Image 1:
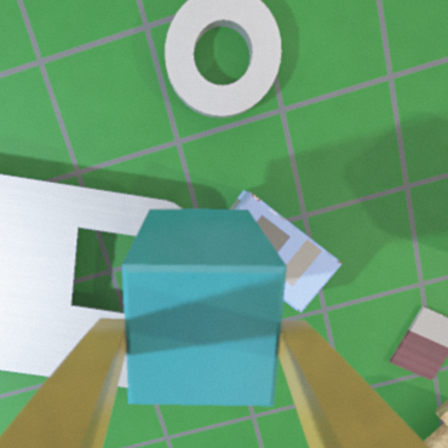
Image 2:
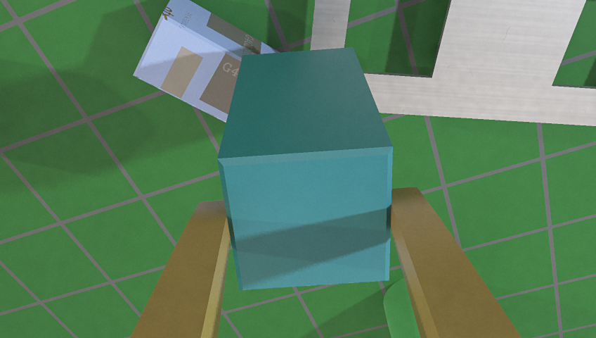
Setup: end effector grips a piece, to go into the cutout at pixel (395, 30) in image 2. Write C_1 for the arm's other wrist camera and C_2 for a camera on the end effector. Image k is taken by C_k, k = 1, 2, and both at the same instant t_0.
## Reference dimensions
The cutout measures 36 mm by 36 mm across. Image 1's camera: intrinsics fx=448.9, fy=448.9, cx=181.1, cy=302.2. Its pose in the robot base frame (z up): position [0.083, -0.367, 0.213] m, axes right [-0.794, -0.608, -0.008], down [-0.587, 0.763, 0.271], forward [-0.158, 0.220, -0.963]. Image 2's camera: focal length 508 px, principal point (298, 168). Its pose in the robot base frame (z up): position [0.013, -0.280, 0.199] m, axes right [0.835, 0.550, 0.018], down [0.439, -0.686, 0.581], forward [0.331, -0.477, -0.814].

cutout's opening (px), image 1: (114, 273)
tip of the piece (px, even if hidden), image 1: (197, 255)
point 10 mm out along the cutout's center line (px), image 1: (110, 278)
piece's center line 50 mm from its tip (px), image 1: (200, 305)
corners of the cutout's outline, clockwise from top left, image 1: (77, 226), (160, 239), (149, 317), (70, 305)
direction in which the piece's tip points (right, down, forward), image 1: [0.02, -0.37, 0.93]
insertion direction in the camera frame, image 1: [0.01, -0.27, 0.96]
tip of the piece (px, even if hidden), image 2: (301, 101)
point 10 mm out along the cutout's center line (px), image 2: (400, 40)
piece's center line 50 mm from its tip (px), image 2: (306, 175)
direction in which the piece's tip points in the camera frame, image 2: [-0.02, -0.49, 0.87]
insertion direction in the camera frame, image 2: [-0.02, -0.58, 0.81]
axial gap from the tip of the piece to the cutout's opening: 2.66 cm
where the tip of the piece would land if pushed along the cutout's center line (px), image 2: (299, 68)
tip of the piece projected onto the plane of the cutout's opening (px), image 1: (196, 245)
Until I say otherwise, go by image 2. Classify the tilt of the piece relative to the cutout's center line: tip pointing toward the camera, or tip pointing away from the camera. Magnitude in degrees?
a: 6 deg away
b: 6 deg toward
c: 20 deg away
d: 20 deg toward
a
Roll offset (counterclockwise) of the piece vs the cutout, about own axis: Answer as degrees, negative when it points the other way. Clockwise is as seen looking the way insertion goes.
8
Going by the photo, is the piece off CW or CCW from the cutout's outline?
It's off 8° CCW.
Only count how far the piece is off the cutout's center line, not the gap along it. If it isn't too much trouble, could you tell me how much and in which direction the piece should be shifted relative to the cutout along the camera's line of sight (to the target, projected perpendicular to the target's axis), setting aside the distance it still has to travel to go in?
4.7 mm toward the camera
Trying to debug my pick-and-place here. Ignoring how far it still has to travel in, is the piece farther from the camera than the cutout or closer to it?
Farther
